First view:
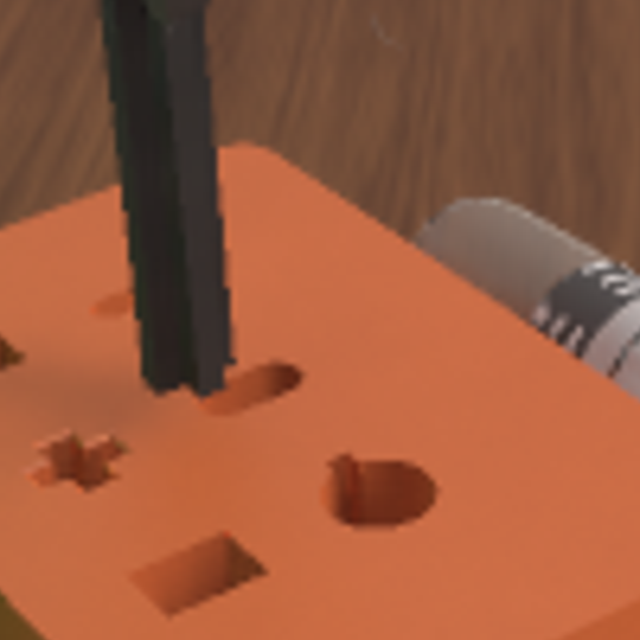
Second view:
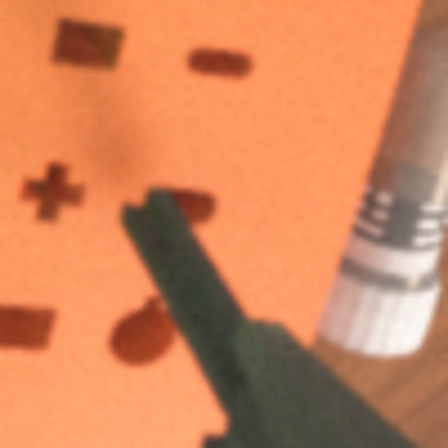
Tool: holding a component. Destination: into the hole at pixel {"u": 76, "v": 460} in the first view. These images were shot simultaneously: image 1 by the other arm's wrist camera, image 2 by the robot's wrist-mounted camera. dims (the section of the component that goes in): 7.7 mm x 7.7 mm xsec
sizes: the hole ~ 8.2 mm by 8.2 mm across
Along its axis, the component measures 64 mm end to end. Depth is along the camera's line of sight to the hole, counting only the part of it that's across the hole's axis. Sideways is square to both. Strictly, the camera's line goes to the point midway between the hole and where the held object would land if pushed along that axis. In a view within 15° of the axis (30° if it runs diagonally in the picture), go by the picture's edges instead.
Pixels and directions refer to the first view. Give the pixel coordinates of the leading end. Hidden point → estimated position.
[189, 374]
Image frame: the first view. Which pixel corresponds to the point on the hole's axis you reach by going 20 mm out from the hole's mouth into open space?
[46, 257]
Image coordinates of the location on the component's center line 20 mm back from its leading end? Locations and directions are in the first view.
[168, 170]
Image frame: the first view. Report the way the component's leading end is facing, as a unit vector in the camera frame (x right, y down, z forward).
[0.11, 0.77, 0.63]
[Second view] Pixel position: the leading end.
[149, 214]
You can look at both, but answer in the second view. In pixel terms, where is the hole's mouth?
[52, 193]
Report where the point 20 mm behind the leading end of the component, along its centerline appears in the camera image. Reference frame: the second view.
[198, 297]
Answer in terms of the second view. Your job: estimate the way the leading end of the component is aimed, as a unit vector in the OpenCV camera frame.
[-0.13, -0.37, 0.92]
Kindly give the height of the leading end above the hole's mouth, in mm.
3.7
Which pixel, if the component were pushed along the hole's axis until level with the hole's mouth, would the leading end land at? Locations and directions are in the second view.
[140, 200]
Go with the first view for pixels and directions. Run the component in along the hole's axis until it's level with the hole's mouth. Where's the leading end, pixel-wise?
[193, 410]
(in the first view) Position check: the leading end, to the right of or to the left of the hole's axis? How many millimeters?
10.4 mm right
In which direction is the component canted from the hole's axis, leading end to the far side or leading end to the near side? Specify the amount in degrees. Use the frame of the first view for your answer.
1° to the far side
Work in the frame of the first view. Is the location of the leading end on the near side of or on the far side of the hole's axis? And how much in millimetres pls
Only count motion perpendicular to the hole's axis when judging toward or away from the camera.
5.4 mm to the far side
